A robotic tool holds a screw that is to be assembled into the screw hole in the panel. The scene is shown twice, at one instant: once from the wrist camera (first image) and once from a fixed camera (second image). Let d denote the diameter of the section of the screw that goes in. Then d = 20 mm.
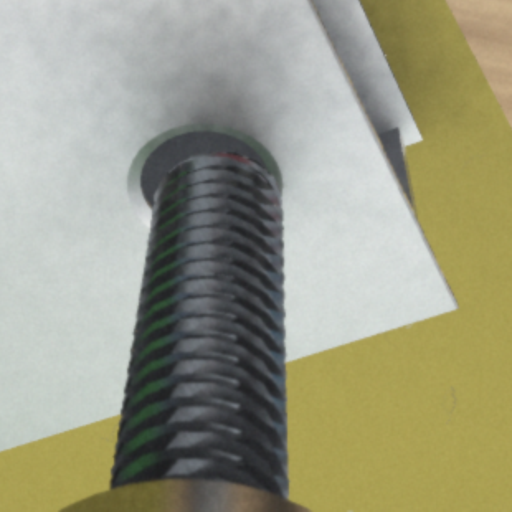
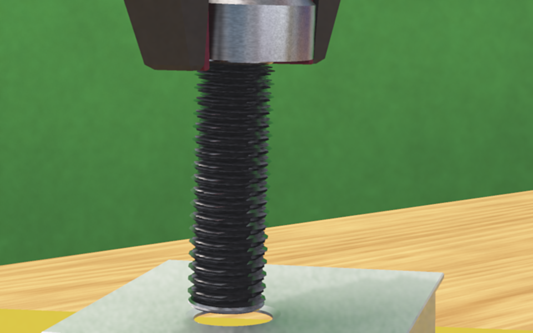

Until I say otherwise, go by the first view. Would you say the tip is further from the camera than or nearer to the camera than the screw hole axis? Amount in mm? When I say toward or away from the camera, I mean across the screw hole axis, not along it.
Further, 0.1 mm

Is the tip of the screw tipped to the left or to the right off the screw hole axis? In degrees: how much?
0°

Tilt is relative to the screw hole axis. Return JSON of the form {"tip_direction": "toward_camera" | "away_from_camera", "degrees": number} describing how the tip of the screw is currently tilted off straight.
{"tip_direction": "away_from_camera", "degrees": 4}

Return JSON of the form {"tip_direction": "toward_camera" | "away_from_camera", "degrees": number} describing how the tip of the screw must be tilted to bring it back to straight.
{"tip_direction": "toward_camera", "degrees": 4}
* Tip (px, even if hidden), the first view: [219, 201]
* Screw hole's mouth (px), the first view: [204, 187]
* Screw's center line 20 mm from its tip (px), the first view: [212, 297]
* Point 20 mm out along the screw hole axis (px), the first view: [196, 286]
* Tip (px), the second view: [226, 304]
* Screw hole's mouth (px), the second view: [233, 314]
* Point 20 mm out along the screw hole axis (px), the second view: [232, 236]
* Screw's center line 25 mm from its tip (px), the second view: [229, 206]
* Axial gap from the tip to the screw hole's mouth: 2.9 mm
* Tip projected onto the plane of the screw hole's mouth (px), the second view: [226, 315]
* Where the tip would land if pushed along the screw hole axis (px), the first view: [220, 188]
